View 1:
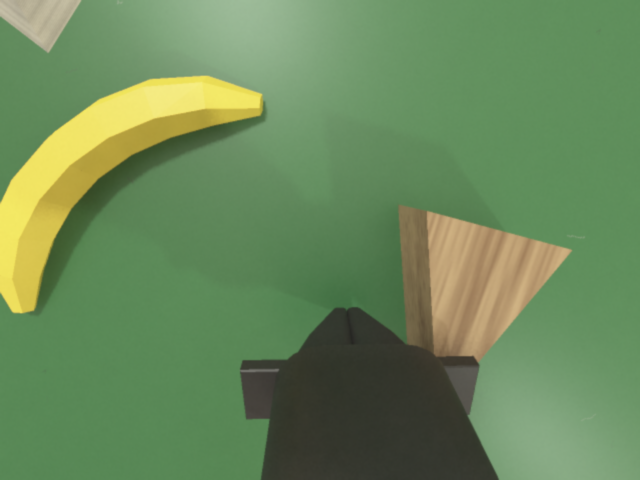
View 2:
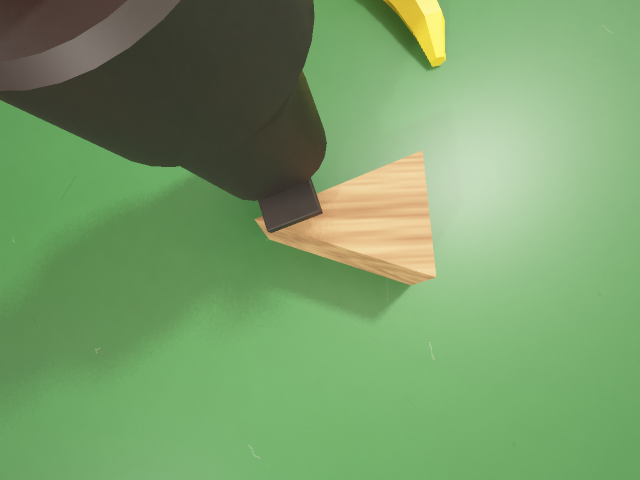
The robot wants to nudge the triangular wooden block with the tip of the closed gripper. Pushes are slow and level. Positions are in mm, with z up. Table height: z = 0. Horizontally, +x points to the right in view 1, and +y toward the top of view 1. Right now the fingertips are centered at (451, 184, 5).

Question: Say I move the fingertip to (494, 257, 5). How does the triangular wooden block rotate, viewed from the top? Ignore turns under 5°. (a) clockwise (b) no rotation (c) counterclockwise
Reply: a
